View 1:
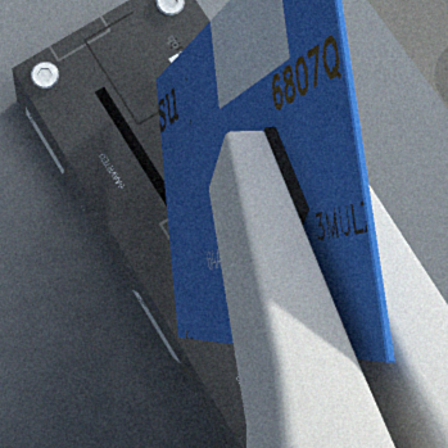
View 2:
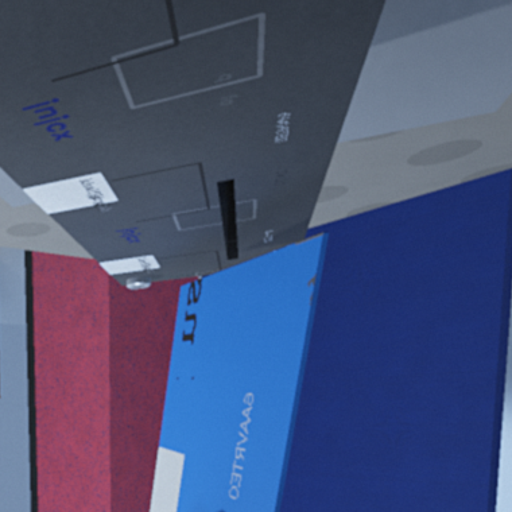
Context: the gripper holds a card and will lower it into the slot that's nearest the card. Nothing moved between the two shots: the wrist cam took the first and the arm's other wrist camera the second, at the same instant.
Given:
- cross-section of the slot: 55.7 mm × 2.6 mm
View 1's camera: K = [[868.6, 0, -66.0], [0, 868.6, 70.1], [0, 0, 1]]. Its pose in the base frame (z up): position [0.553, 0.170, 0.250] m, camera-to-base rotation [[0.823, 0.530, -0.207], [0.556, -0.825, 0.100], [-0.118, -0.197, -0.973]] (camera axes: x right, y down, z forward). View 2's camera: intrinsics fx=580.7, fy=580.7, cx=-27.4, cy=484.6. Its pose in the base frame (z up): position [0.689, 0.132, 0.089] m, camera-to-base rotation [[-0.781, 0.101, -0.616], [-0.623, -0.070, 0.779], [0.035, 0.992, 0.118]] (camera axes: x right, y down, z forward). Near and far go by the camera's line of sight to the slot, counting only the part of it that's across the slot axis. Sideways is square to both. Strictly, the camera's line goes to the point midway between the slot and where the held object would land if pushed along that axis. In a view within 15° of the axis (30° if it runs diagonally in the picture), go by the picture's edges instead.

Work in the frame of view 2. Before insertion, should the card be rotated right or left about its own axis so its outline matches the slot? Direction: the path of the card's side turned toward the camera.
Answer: left
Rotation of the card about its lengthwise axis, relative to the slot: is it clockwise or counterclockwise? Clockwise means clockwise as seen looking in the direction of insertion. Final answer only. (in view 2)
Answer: clockwise
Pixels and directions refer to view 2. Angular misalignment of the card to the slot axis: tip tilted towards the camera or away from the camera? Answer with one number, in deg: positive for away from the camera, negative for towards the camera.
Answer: -0.5
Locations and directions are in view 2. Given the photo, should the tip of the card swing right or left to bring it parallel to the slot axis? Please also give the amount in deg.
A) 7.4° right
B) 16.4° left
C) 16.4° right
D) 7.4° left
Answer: D
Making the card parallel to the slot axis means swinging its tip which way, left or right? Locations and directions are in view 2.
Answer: left
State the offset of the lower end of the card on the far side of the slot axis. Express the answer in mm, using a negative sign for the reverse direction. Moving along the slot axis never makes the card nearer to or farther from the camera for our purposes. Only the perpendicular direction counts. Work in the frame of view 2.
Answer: -1
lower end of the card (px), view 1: (168, 203)
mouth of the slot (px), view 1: (166, 196)
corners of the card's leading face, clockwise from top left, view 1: (156, 85), (160, 85), (181, 330), (177, 330)
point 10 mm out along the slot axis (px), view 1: (173, 193)
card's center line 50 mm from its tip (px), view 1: (249, 165)
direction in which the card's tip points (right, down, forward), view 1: [0.01, 0.27, 0.96]
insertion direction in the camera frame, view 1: [0.12, 0.20, 0.97]
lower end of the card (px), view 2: (238, 264)
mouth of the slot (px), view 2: (230, 228)
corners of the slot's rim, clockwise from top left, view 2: (216, 182), (234, 178), (238, 258), (227, 260)
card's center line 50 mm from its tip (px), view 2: (201, 507)
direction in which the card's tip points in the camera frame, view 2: [0.08, -0.98, -0.18]
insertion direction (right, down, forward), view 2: [-0.04, -0.99, -0.12]
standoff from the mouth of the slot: 8 mm
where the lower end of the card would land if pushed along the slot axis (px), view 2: (238, 225)
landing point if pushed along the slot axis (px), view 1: (163, 205)
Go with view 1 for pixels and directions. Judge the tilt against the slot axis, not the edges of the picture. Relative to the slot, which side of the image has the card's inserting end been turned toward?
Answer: Left
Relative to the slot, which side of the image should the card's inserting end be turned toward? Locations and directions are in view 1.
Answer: Right
